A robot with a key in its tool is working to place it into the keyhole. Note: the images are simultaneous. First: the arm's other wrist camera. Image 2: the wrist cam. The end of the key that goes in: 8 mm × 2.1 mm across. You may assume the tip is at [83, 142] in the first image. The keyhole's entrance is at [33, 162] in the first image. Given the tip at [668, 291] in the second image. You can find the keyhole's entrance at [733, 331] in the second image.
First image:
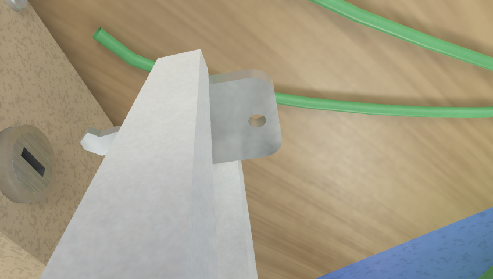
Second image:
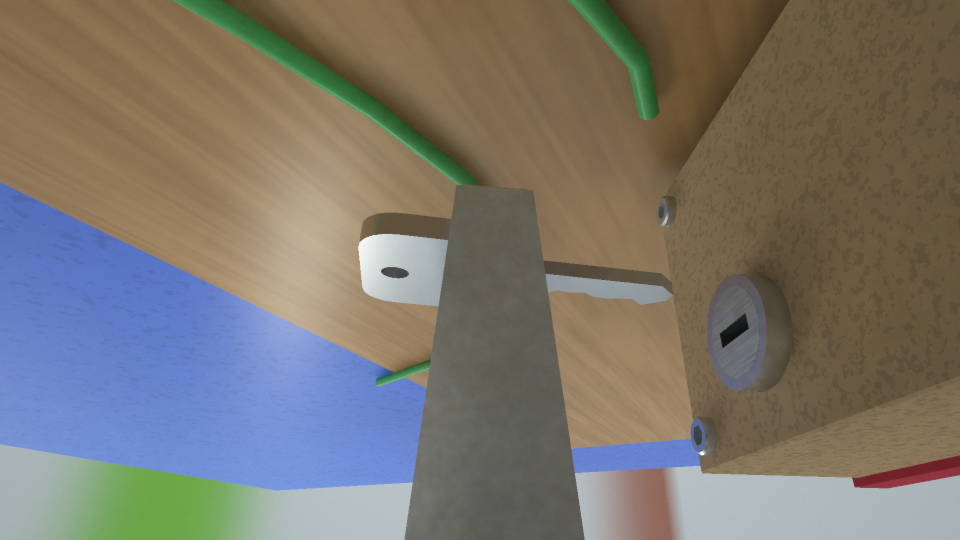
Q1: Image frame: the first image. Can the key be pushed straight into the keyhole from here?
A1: No. Tilt the key's back end 4° towards the camera, pivoting on its tip. Twist it 4° counterclockwise, as seen from its back end. Shift the key 2.4 mm down in the image and 5.0 mm towards the camera. Then push it straight in.
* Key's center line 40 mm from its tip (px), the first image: [250, 117]
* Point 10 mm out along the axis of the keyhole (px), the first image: [73, 155]
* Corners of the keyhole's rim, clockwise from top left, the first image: [23, 146], [45, 168], [42, 177], [20, 155]
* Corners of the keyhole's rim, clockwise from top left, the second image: [719, 333], [745, 312], [749, 328], [722, 348]
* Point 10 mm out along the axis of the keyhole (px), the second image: [670, 328]
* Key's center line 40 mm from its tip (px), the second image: [406, 264]
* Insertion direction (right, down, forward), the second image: [1.00, 0.06, 0.08]
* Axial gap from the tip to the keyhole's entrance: 10.2 mm
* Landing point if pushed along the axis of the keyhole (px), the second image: [733, 295]
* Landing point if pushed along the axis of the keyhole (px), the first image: [44, 150]
